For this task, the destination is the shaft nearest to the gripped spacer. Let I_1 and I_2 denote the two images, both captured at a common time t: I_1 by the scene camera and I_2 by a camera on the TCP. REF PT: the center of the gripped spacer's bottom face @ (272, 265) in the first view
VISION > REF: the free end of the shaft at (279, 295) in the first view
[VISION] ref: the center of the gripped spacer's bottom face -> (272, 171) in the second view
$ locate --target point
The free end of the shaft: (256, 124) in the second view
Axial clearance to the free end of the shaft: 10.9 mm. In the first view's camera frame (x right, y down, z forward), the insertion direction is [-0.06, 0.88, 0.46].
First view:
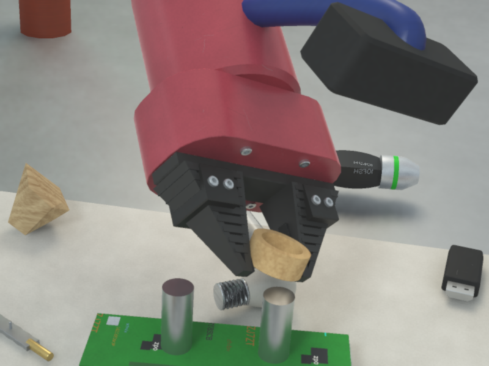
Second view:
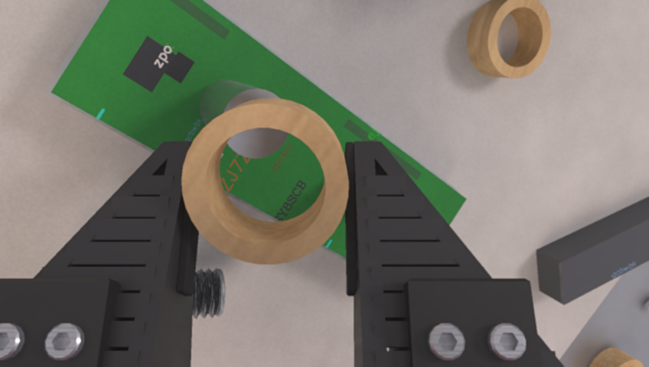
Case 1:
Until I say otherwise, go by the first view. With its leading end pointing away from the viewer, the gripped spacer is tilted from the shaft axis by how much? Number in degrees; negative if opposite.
-13

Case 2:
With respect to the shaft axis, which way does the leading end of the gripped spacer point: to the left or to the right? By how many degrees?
18° left

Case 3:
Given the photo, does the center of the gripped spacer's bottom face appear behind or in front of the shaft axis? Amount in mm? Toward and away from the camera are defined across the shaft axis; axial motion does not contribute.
5.6 mm behind

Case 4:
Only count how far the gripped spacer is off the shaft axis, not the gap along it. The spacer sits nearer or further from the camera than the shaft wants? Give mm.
Further, 5.6 mm.

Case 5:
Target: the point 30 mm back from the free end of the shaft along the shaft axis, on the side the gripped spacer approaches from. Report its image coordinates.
(285, 234)

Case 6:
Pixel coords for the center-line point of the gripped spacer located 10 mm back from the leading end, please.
(281, 245)

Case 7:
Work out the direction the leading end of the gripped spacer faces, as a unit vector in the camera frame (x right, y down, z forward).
[-0.38, 0.89, 0.26]

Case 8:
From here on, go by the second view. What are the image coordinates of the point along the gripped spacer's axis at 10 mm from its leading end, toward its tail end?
(265, 186)

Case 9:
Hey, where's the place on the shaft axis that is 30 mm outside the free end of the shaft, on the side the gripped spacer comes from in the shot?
(310, 154)

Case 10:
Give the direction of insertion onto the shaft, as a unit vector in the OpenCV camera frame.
[-0.37, -0.25, 0.89]

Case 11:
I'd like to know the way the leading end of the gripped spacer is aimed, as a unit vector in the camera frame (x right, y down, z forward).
[0.00, -0.25, 0.97]

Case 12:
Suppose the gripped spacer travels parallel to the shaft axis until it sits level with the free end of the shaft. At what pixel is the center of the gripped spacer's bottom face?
(257, 159)

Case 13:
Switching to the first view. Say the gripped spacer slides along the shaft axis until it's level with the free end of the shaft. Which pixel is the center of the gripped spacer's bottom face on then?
(270, 287)
